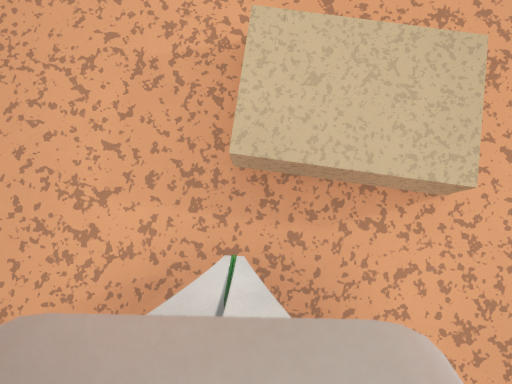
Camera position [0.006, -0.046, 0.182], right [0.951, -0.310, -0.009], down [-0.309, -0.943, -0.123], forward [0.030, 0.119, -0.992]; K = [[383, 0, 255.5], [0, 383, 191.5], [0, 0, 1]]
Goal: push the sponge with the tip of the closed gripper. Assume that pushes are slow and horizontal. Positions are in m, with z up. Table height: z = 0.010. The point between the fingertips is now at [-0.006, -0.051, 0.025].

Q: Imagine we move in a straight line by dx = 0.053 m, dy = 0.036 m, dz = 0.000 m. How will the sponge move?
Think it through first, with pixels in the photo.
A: The push goes from [234, 260] to [329, 139].
In the photo, it goes mostly up.
The center of mass is at [352, 104].
The push's line passes through the center of mass.
Pushing up, through the center of mass, slides it with almost no turn.
Answer: It slides along with almost no turn.

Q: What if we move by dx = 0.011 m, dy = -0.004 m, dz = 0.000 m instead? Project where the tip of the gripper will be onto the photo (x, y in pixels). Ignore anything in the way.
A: [262, 262]

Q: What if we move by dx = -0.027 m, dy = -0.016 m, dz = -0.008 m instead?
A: [185, 316]

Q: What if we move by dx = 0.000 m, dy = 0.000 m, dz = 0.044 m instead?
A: [224, 268]

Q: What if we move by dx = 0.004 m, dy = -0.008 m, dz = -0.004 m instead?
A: [248, 276]

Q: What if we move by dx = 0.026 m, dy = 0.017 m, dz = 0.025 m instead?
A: [287, 193]
